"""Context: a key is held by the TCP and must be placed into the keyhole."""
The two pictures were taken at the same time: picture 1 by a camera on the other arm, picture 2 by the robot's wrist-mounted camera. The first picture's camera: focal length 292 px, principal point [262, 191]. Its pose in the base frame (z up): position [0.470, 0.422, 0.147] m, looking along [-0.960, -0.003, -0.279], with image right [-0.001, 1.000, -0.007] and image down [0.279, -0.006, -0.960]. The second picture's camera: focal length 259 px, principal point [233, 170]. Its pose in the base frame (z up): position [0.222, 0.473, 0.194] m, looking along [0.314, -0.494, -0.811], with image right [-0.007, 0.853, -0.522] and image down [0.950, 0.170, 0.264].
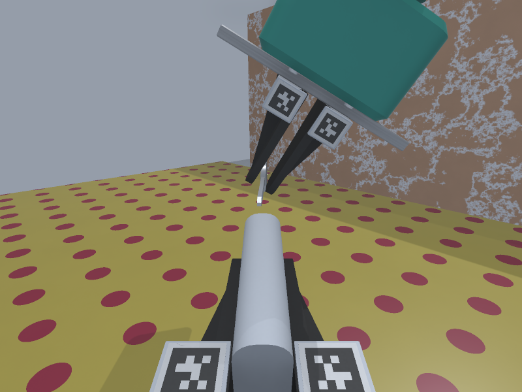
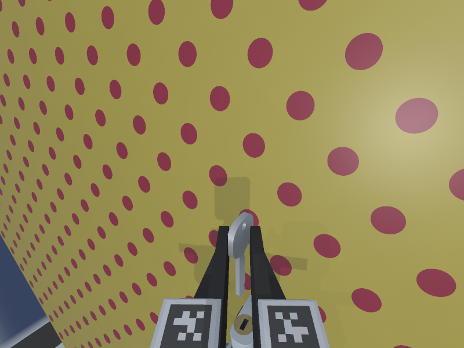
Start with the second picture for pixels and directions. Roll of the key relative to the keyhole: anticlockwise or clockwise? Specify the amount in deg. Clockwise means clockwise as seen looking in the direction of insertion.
0 degrees

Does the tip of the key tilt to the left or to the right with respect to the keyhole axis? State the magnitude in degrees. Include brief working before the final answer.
Tip at [240, 294]
30 mm back along its center line: [240, 252]
If it were straight, that would be at [235, 252]
The difference has a component of 5.0 px to the right
At about 2.11 px/mm, that's 5.0 / 2.11 = 2.4 mm
Its back end leans asin(2.4 / 30) = 5° that way, so its tip points to the left
So: 5 degrees left

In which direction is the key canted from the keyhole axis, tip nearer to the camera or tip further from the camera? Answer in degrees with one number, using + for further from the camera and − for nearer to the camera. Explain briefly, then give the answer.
Tip at [240, 294]
30 mm back along its center line: [240, 252]
If it were straight, that would be at [235, 252]
The difference has a component of 0.4 px nearer to the camera
At about 1.56 px/mm, that's 0.4 / 1.56 = 0.3 mm
Its back end leans asin(0.3 / 30) = 1° that way, so its tip points further from the camera
So: +1

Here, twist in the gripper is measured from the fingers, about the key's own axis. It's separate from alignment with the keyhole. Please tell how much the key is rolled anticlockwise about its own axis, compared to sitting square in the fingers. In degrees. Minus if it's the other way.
-29
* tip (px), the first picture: [259, 204]
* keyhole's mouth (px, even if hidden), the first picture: [258, 233]
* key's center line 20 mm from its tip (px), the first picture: [261, 188]
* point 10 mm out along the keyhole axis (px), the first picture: [258, 221]
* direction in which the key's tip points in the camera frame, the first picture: [-0.07, 0.42, -0.91]
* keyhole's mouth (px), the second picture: [244, 324]
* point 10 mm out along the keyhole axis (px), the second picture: [242, 313]
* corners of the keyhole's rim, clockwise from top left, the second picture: [244, 318], [248, 320], [243, 330], [239, 328]
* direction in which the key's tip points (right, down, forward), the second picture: [0.01, 0.89, 0.46]
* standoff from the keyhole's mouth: 25.8 mm
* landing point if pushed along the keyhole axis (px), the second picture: [244, 324]
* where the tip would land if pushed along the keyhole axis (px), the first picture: [258, 233]
